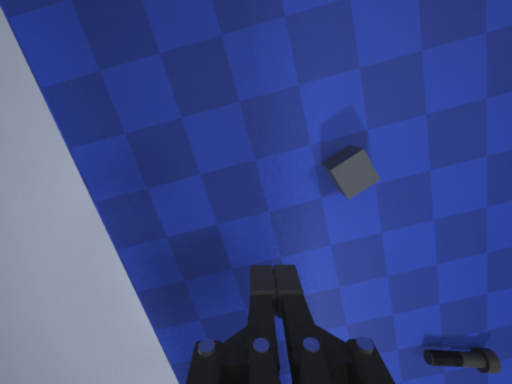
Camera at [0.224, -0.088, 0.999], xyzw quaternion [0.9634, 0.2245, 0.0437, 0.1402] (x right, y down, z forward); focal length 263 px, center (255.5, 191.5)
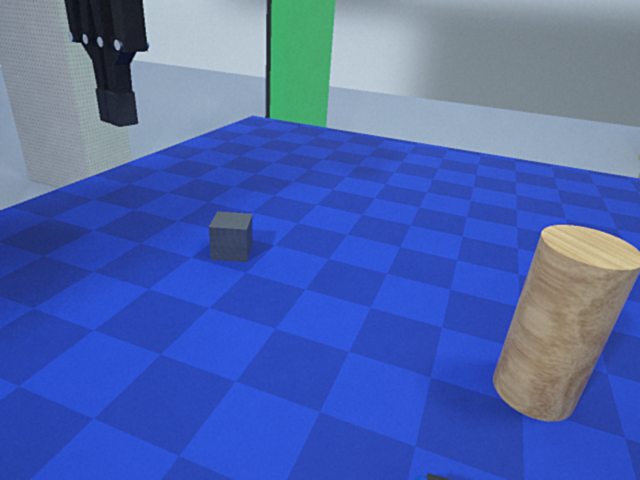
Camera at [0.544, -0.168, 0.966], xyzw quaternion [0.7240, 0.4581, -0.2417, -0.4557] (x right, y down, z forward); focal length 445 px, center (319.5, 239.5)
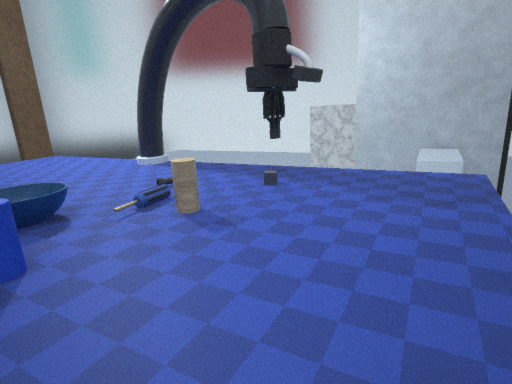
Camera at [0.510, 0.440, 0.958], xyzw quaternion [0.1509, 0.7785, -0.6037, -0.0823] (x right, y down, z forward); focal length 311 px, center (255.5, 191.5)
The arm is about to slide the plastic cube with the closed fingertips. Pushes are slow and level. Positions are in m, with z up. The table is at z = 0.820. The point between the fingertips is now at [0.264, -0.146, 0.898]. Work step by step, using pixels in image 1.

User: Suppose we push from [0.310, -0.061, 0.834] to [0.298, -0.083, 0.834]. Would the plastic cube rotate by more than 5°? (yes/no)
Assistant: Center of mass: [349, 171]
Path: [393, 135] to [358, 158]
Looking along the push, its line passes 0.005 m right of the center of mass.
Pushing on the right turns it counterclockwise.
Answer: yes
